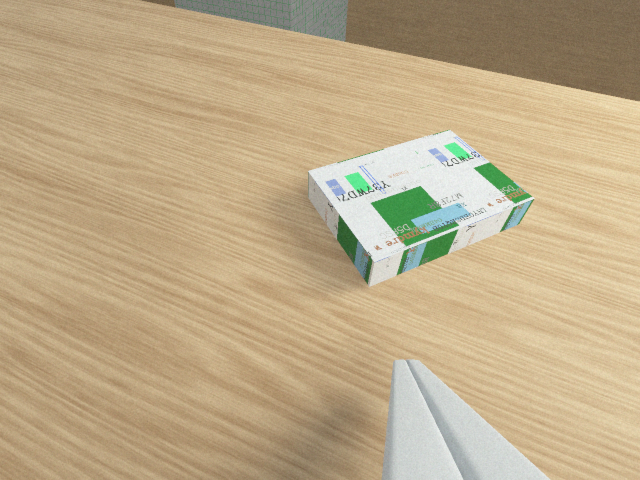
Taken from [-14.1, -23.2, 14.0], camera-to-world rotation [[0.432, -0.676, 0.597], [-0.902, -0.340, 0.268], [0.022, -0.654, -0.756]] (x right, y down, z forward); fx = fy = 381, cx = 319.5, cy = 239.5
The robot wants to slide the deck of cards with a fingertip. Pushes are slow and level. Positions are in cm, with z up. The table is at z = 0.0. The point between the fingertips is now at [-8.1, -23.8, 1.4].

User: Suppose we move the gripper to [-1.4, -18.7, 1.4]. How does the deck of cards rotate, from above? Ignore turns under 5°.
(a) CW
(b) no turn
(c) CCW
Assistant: a
